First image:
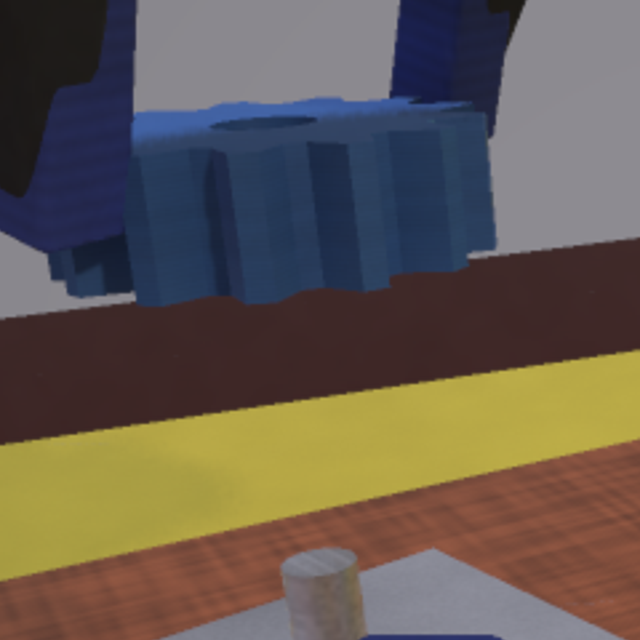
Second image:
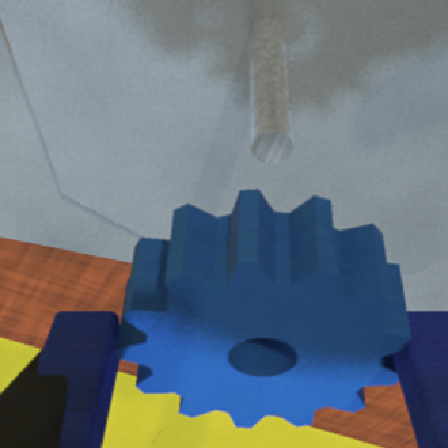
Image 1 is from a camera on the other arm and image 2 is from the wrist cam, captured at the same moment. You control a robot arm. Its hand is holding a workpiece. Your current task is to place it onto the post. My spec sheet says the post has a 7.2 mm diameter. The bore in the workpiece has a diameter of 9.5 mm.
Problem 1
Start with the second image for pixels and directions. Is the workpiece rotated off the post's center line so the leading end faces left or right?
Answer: Right

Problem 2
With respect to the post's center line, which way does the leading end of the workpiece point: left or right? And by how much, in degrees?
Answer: Right, 2°

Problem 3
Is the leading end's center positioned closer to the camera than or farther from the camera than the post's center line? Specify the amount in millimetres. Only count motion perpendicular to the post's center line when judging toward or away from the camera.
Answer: Farther, 1.4 mm

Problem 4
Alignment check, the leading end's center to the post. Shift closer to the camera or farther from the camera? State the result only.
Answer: Closer

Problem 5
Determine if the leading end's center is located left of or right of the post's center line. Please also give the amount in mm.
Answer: Left, 2.4 mm

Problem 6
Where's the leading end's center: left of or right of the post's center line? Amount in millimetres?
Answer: Left, 2.4 mm
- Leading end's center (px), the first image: [280, 257]
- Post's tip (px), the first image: [318, 562]
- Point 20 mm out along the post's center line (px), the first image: [289, 364]
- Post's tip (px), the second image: [272, 148]
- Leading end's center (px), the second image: [262, 287]
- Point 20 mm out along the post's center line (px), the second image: [276, 233]
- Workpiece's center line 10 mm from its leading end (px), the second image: [262, 343]
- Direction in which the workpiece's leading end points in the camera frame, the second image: [0.03, -0.74, 0.67]
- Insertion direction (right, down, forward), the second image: [0.00, -0.74, 0.67]
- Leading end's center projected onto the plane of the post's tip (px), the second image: [258, 154]
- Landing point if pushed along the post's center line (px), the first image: [324, 551]

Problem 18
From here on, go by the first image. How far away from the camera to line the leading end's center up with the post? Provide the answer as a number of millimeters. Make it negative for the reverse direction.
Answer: -2.6

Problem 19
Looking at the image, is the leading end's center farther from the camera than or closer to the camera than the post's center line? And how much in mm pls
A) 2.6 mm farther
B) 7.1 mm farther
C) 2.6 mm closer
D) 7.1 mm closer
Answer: A
